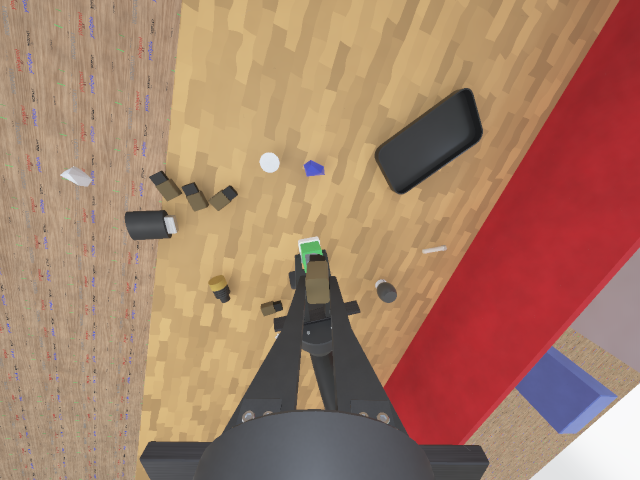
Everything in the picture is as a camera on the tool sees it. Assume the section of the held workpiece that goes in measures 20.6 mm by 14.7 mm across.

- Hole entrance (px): (313, 261)
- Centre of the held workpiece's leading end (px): (318, 263)
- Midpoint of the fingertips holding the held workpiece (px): (318, 278)
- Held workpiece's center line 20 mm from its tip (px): (318, 274)
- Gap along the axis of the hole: 0.014 m
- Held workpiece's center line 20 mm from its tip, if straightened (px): (322, 277)
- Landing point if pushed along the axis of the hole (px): (315, 255)
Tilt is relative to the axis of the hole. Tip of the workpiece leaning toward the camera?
No
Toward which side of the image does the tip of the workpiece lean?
Right
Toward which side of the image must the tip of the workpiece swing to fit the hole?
Left
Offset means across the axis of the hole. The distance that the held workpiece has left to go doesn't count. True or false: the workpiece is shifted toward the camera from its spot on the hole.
True
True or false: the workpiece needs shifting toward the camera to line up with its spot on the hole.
False
